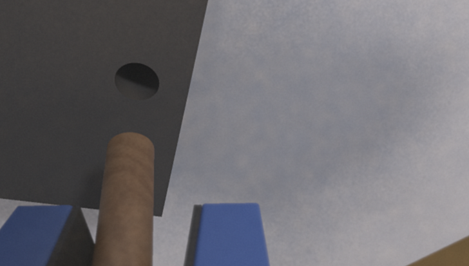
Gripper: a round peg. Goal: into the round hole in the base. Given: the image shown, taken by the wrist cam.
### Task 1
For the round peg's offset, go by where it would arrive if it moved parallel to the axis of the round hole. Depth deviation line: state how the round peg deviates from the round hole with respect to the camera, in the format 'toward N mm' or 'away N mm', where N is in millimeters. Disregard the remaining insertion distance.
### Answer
away 4 mm
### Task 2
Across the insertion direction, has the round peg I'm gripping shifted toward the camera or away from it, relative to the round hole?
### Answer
It has shifted away from the camera.
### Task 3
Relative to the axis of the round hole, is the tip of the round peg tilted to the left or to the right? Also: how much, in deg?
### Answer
5° left
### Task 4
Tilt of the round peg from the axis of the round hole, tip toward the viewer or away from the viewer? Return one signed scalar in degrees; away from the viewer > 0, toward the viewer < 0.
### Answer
-2
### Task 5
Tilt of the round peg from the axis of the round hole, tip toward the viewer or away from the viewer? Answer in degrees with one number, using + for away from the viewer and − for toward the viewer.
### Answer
-2
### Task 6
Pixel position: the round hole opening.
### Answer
(137, 82)
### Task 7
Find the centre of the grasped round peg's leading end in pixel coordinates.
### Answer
(131, 148)
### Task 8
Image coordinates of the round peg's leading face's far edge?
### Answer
(127, 162)
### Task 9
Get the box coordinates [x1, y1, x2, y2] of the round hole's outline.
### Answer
[114, 62, 159, 100]
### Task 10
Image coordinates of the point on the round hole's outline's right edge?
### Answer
(158, 87)
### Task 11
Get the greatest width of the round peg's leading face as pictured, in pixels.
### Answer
42
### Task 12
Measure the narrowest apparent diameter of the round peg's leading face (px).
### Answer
30
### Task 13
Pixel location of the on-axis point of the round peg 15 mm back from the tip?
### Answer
(127, 206)
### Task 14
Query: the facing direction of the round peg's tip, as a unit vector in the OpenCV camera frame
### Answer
[-0.18, -0.66, 0.73]
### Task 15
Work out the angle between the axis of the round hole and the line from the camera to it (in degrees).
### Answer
31
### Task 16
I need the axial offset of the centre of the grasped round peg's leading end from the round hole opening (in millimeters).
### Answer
17
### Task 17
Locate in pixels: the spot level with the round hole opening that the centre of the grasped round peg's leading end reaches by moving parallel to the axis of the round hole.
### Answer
(140, 100)
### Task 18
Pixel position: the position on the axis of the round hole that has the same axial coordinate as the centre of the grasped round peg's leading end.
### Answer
(126, 128)
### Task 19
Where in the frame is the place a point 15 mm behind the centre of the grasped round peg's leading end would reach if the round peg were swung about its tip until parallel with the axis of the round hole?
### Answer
(119, 202)
